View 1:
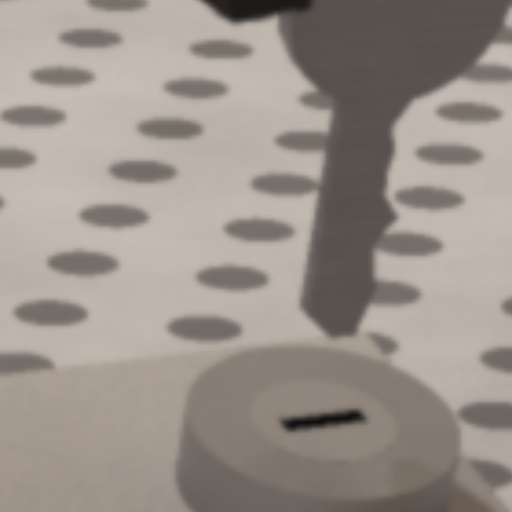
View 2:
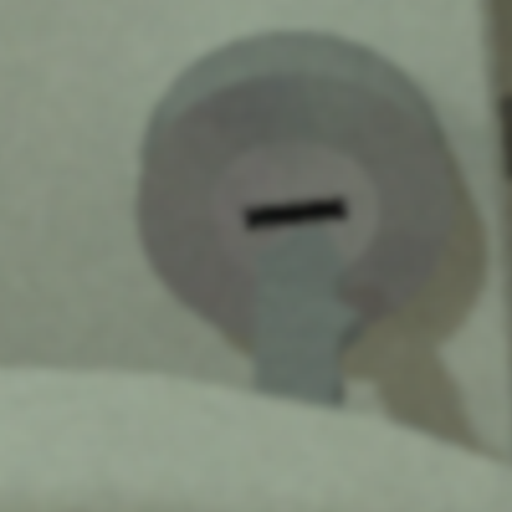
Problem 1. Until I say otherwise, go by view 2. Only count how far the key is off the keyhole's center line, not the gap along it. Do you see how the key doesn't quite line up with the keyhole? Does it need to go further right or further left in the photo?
It needs to go further left.
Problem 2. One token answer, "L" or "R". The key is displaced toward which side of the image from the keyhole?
R
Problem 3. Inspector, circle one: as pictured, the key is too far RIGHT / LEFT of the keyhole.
Right
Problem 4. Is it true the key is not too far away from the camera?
Yes
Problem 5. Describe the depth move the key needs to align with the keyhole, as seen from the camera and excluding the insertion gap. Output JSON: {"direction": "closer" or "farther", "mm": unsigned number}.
{"direction": "farther", "mm": 2.7}
